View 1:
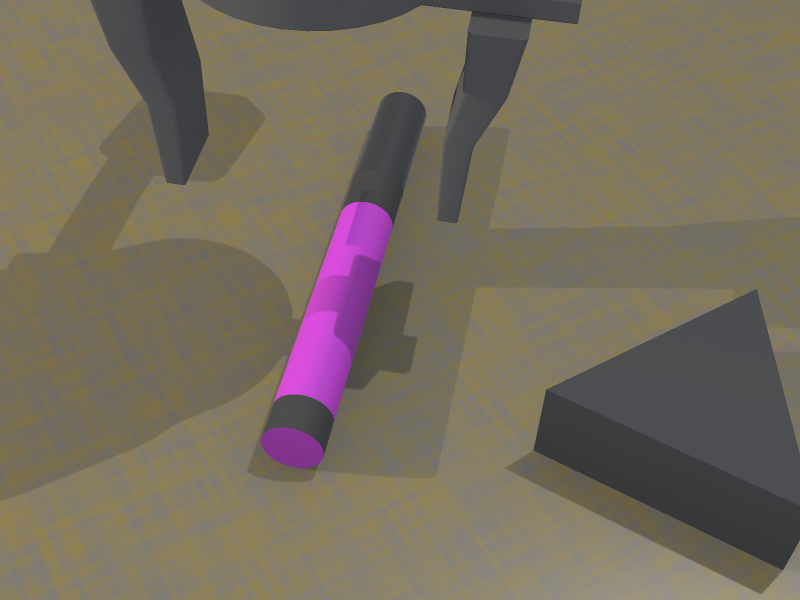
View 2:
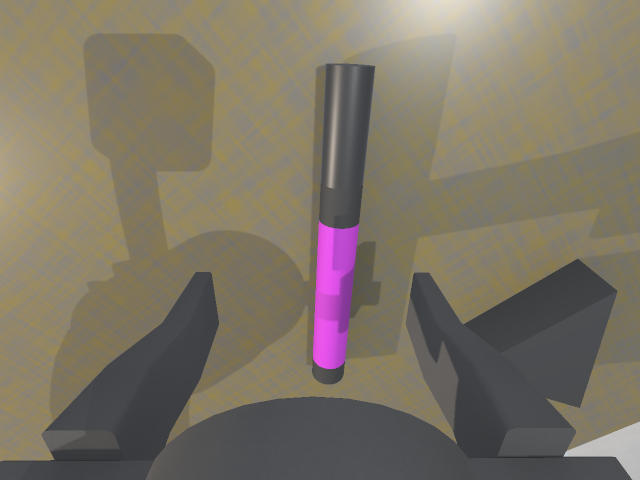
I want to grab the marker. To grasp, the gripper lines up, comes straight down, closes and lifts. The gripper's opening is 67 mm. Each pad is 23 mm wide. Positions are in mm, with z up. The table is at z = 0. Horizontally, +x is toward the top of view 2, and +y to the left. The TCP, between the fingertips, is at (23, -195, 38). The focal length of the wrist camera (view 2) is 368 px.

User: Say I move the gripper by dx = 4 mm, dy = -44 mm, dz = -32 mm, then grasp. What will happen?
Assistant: A finger hits the marker on the way in.
